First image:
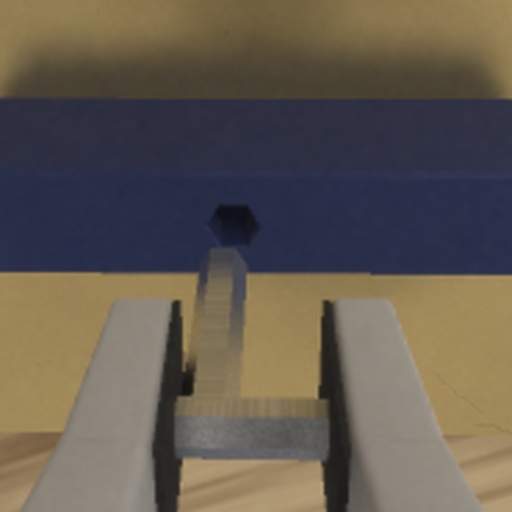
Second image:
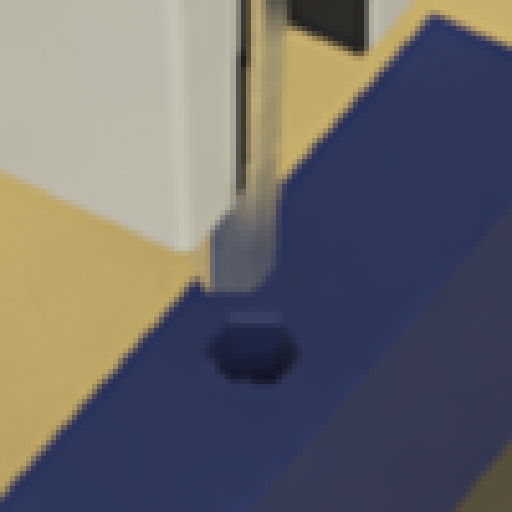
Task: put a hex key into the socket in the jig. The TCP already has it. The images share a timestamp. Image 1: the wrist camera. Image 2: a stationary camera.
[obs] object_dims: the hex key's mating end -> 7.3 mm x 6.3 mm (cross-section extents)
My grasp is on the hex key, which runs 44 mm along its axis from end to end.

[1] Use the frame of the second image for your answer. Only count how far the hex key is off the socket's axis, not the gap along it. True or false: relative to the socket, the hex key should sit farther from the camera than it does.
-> False
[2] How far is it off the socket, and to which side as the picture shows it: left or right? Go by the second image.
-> 2 mm to the left
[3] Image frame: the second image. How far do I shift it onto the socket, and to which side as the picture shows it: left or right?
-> 2 mm to the right
